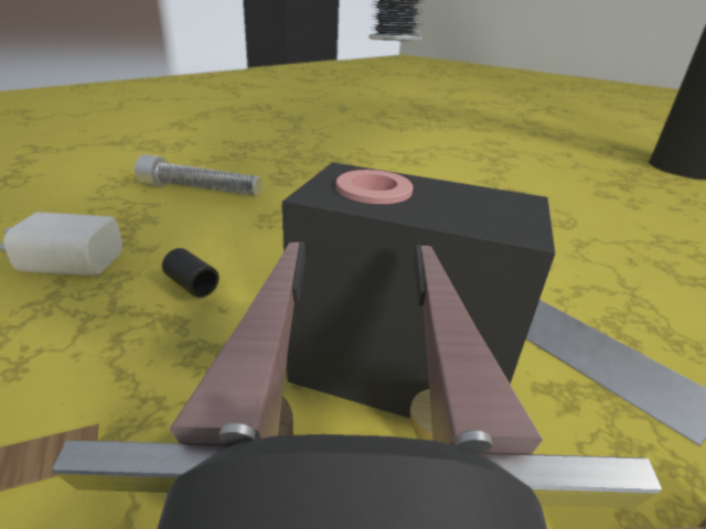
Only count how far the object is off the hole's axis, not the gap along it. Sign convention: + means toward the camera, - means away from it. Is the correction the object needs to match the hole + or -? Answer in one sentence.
The correction is -.
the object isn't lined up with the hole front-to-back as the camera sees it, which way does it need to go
back, away from the camera
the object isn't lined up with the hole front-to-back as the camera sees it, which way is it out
forward, toward the camera
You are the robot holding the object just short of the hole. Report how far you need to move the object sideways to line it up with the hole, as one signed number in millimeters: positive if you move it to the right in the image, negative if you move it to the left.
-2.3 mm
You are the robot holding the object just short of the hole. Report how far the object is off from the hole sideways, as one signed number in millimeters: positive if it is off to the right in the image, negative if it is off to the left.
+2.3 mm
